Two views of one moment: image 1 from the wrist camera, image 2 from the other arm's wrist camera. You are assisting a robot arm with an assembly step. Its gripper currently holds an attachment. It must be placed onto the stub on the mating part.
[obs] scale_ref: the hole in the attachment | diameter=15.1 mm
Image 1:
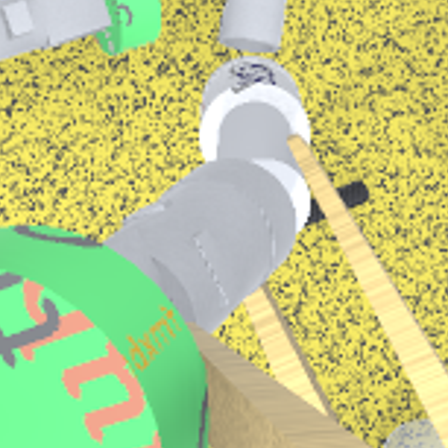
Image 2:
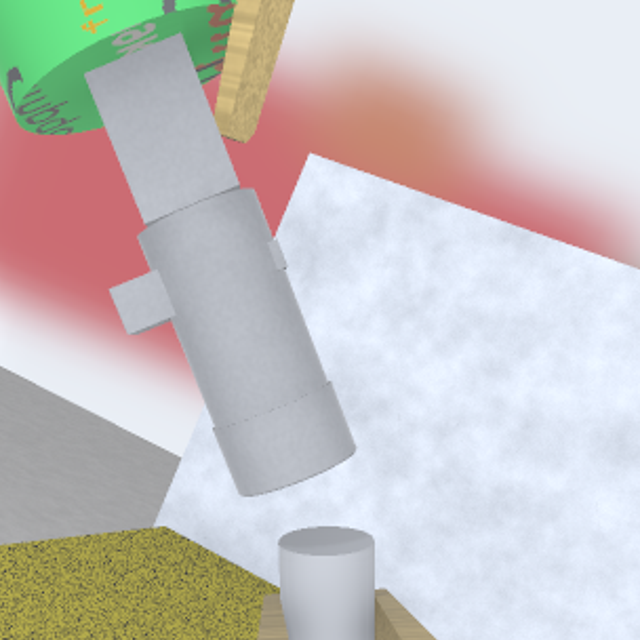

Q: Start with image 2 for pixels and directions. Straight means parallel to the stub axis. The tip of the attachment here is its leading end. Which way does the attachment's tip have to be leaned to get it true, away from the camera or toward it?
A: Away

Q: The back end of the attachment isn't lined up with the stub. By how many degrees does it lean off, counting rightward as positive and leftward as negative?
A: -20°

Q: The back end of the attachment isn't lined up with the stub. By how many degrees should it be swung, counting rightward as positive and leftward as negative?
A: +20°

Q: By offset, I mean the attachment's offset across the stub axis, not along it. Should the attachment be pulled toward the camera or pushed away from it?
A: pulled

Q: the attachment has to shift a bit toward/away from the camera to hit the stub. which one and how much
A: toward, 1.8 mm

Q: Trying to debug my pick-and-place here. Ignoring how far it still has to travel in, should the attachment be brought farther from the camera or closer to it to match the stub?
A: Closer

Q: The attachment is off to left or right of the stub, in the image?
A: Left
